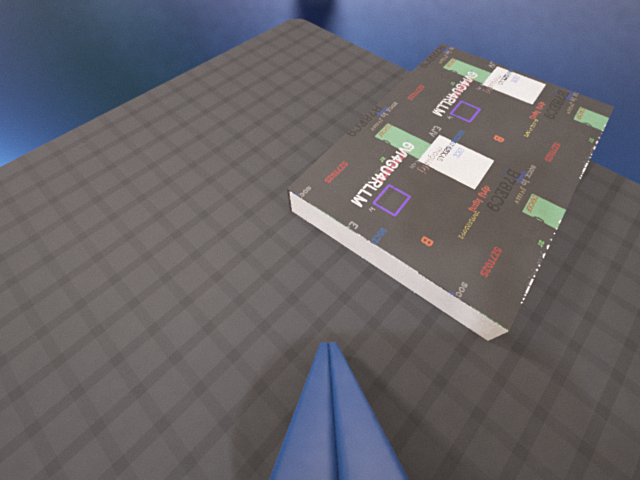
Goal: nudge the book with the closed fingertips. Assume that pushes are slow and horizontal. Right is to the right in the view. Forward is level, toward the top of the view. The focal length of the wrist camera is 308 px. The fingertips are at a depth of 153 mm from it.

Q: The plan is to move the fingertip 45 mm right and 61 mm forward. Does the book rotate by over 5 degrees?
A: No.
